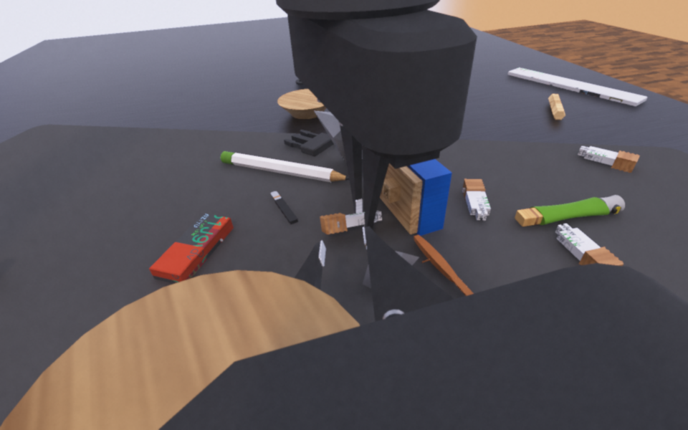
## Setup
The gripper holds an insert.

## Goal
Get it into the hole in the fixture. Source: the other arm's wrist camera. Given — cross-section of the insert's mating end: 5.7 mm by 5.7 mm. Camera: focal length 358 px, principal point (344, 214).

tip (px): (379, 215)
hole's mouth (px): (385, 191)
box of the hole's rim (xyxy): [383, 186, 387, 197]
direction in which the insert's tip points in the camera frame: [0.95, -0.16, 0.28]
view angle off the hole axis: 67.9°
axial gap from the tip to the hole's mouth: 5.0 mm
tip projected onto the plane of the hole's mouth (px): (386, 213)
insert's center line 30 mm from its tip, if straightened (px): (337, 227)
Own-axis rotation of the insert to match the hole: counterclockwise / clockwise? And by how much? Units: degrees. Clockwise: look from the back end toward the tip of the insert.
Unclear from this view: somewhere between 60.0° clockwise and 6.0° clockwise. I'd look again from closer, or from another side.
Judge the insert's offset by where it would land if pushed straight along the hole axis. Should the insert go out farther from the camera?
No
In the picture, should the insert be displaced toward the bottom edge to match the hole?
No
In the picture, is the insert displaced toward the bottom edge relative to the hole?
Yes
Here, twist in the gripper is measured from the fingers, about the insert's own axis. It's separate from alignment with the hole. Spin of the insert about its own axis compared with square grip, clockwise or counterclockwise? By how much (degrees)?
Hard to tell from this view: somewhere between 5.0° clockwise and 49.0° counterclockwise. A closer look or another angle would help.
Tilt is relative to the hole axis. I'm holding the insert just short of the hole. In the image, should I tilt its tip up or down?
Up
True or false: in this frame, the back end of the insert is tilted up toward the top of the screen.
True
